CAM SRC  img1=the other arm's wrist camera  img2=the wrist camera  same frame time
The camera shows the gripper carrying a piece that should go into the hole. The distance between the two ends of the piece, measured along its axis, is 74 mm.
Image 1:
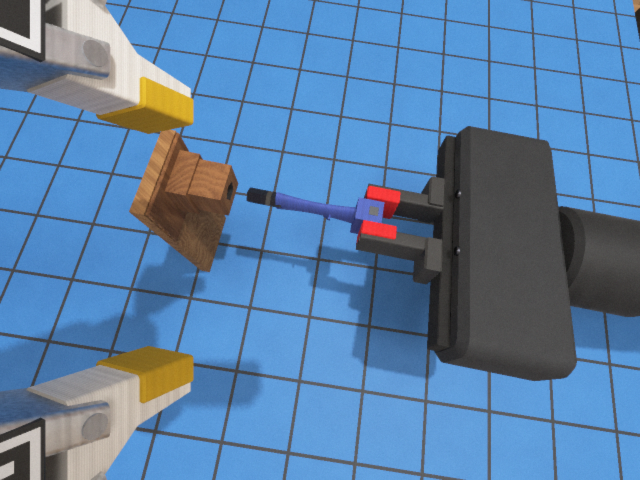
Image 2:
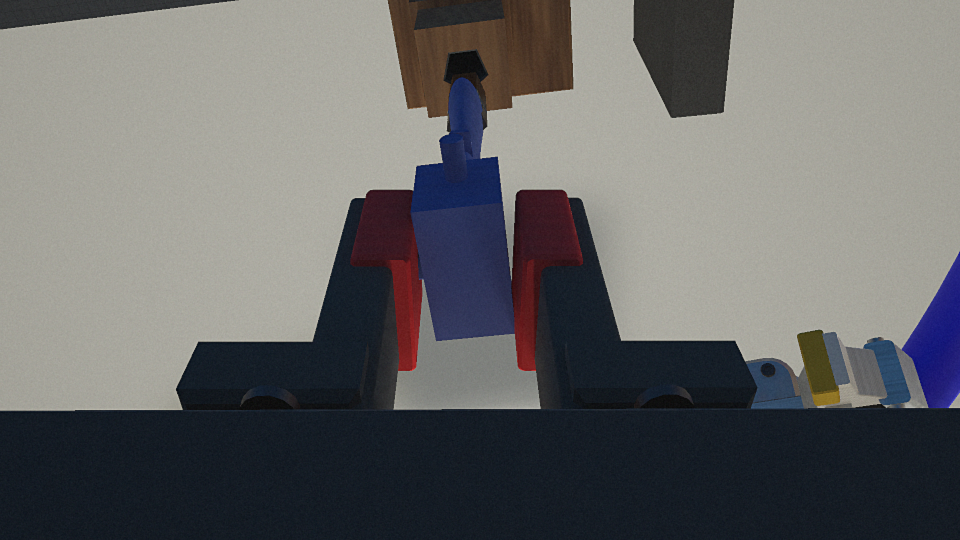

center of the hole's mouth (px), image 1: [230, 191]
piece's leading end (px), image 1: [248, 195]
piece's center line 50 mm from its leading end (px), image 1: [335, 212]
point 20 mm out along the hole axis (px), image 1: [264, 198]
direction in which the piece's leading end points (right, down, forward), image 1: [-0.98, -0.19, 0.02]
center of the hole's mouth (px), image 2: [464, 70]
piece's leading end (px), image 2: [466, 88]
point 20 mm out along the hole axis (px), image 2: [465, 101]
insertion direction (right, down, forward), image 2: [-0.01, -0.58, 0.81]
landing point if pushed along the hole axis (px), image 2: [466, 72]
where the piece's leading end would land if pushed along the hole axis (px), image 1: [229, 191]
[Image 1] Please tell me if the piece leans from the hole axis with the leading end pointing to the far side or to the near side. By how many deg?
0 degrees
